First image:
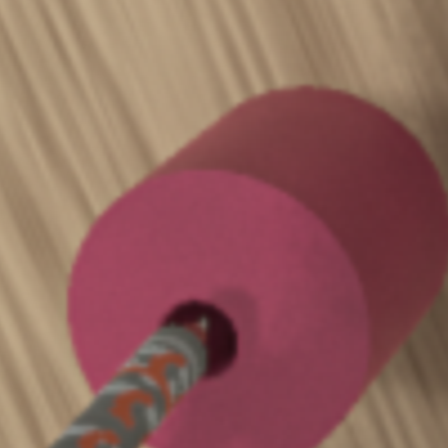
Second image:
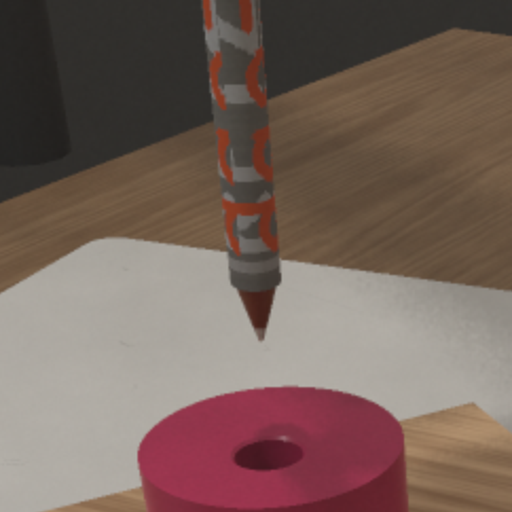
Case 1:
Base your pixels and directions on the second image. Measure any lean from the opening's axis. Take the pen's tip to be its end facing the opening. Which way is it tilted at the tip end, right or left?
left
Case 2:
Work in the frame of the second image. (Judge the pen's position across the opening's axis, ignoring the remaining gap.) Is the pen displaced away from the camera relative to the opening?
Yes
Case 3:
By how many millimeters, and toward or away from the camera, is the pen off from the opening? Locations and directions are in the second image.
9.6 mm away from the camera.
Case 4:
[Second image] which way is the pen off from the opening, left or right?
right
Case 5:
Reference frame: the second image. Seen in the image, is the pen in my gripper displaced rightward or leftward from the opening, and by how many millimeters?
Rightward, 1.0 mm
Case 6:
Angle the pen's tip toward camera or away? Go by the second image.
toward
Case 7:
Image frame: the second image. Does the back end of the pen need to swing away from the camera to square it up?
Yes
